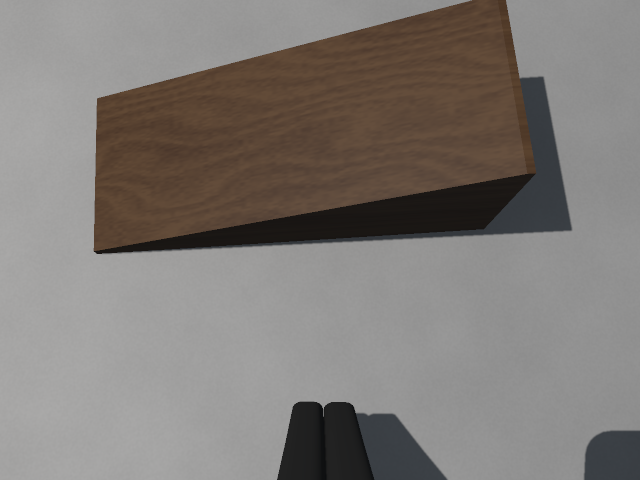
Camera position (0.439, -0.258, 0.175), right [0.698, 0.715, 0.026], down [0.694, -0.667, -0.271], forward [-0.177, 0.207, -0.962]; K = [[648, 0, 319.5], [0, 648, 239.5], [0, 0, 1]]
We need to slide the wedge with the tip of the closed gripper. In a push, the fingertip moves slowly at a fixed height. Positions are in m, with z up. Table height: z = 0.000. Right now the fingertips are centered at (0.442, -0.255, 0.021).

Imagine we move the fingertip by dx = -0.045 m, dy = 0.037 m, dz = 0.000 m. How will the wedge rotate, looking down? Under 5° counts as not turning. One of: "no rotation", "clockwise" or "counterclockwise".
clockwise

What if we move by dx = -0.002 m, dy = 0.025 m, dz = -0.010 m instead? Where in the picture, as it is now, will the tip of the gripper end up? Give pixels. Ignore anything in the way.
(386, 342)
